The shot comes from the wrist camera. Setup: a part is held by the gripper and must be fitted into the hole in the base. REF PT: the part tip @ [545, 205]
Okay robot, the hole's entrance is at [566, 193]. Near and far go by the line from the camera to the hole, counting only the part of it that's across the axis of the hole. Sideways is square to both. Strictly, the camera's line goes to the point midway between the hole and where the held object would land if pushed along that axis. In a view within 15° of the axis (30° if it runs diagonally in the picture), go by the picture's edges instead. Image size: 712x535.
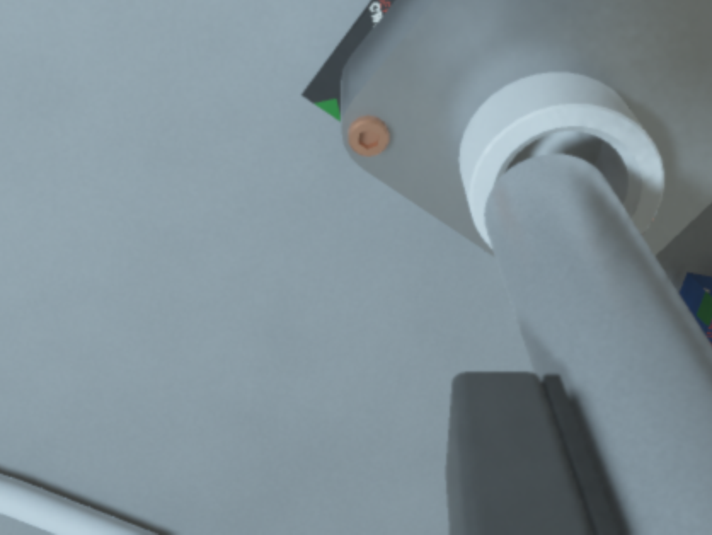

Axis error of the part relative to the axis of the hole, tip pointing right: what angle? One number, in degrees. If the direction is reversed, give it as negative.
-2
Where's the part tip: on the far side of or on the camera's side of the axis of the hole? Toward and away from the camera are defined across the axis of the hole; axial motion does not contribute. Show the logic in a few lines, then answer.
Tip at [545, 205], hole at [566, 193]
Gap along the axis ≈ 5.6 mm
Pushed straight in, it lands at [537, 186]
Its miss has a component of 17.3 px towards the camera
Scale that way ≈ 5.92 px/mm
Offset = 17.3 / 5.92 = 2.9 mm
Answer: Camera's side
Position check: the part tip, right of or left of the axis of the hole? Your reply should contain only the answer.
Left
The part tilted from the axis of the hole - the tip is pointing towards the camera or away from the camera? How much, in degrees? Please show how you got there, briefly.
If it were straight, the part would be seen about 32° from end-on
It's seen about 32° from end-on
Its back end leans 32 - 32 = 0°
Answer: 0 degrees
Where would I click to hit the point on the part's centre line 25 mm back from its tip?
[594, 309]
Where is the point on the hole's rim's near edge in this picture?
[544, 141]
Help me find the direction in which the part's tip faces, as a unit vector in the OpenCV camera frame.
[0.00, -0.39, 0.92]
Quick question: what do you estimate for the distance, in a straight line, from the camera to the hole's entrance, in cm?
14.1 cm
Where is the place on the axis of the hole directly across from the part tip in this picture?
[575, 212]
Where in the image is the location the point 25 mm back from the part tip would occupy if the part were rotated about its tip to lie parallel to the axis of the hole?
[589, 313]
